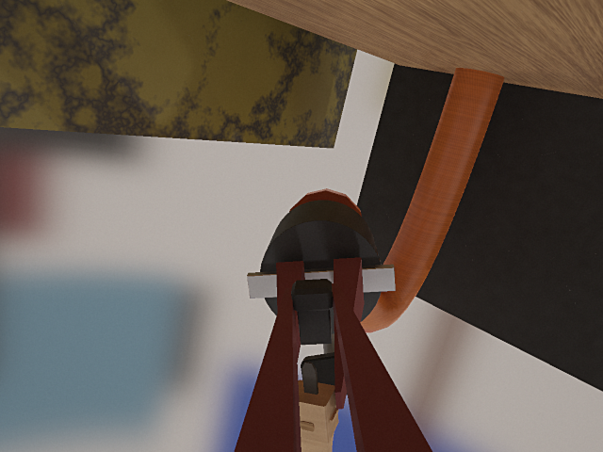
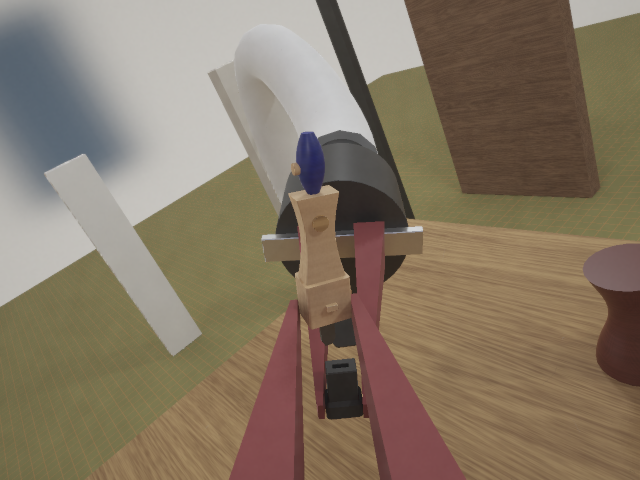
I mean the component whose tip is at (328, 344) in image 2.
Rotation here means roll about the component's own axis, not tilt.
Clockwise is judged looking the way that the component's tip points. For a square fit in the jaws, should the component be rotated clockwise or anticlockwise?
clockwise
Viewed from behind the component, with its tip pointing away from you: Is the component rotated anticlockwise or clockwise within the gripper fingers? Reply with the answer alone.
anticlockwise
